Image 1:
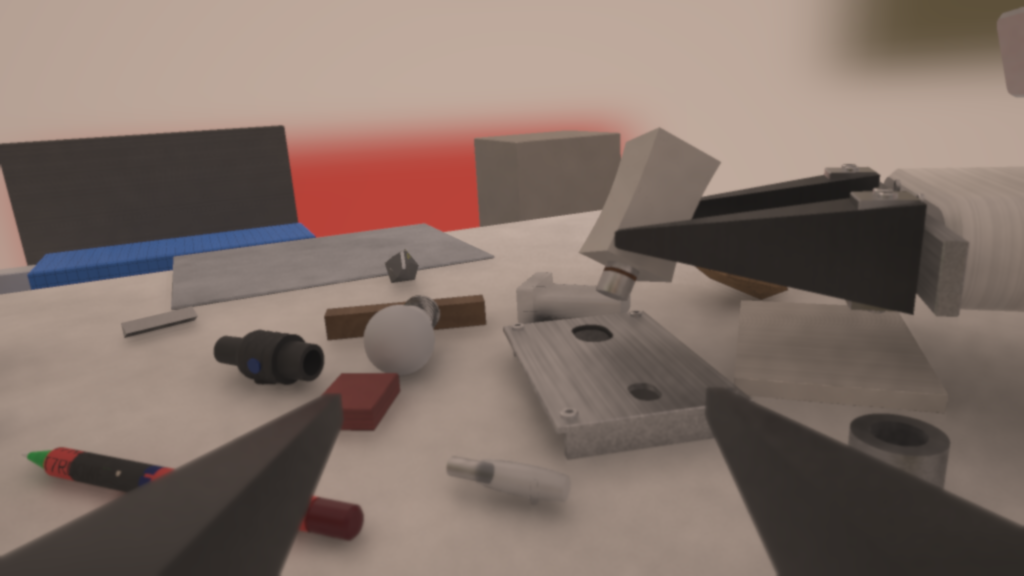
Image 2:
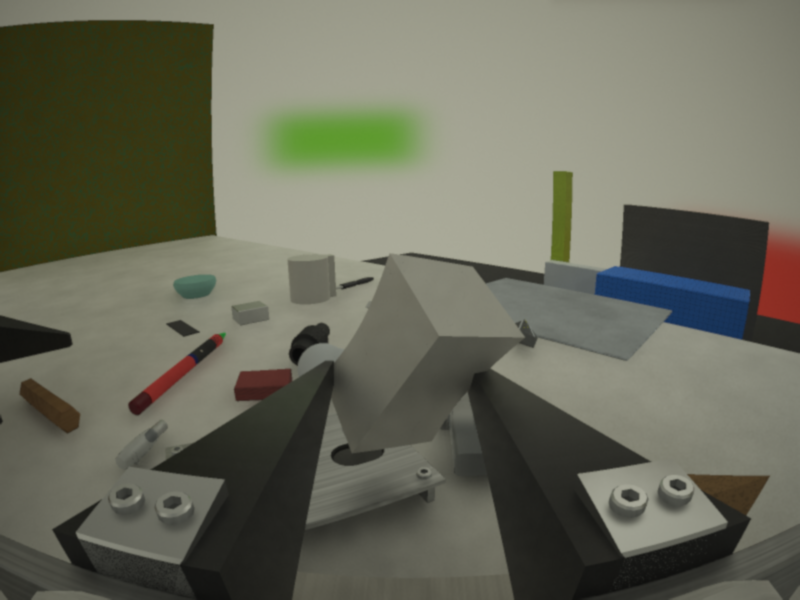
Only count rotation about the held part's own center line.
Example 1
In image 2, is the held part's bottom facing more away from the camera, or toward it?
Away
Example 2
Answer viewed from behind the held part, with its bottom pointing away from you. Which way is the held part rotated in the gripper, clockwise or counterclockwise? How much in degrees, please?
Counterclockwise, 24.5°
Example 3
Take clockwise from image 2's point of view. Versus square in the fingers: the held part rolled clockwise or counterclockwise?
Counterclockwise
